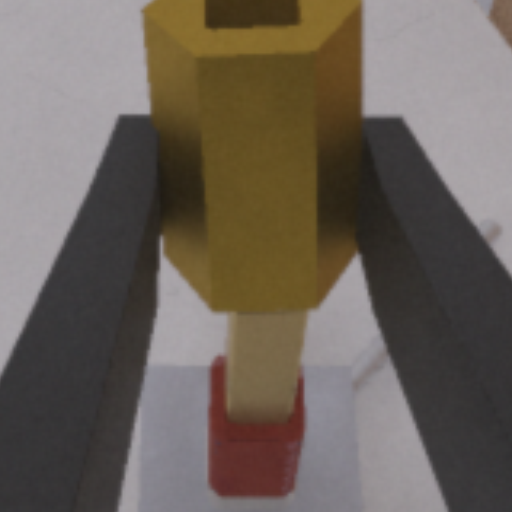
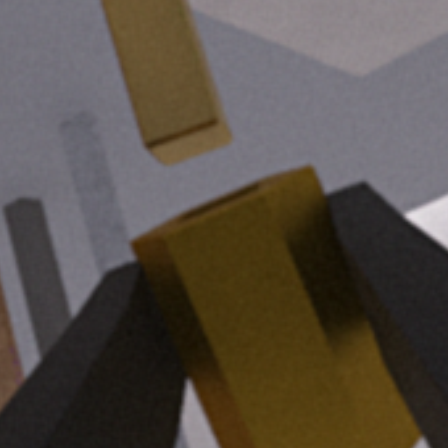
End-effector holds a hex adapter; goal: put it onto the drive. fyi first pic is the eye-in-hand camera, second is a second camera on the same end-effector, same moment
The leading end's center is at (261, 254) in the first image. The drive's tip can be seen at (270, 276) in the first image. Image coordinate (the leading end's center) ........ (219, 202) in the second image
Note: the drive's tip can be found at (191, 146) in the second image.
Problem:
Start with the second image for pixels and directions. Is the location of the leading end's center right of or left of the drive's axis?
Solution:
right

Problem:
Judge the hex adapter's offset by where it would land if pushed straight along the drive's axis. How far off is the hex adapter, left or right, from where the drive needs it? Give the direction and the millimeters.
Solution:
1 mm right

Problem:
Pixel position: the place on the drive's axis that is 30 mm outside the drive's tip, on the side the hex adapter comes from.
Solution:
(266, 390)

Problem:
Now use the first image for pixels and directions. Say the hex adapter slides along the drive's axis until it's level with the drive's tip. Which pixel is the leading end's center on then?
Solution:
(258, 286)

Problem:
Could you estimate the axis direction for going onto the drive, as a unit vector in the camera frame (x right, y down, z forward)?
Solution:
[0.01, 0.63, 0.78]

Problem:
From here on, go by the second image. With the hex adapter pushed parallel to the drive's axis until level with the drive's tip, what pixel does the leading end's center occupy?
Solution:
(199, 139)

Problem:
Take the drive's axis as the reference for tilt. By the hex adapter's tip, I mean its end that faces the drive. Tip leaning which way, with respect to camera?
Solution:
Toward the camera.

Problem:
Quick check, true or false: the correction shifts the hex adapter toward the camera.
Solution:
False

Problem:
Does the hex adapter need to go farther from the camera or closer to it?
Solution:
Farther from the camera, by 2 mm.

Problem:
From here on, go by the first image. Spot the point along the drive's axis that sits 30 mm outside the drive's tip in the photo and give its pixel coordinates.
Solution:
(284, 140)

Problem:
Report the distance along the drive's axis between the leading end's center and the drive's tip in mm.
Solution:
8 mm

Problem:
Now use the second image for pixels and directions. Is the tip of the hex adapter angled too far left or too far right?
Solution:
Too far left

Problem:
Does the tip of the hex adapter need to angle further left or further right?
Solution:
Further right

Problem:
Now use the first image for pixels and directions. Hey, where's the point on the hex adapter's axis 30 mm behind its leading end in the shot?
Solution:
(253, 38)

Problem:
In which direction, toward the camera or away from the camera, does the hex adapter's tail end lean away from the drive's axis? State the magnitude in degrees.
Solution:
away, 20°

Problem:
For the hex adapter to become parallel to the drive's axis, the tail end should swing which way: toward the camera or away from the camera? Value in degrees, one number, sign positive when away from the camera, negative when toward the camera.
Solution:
-20
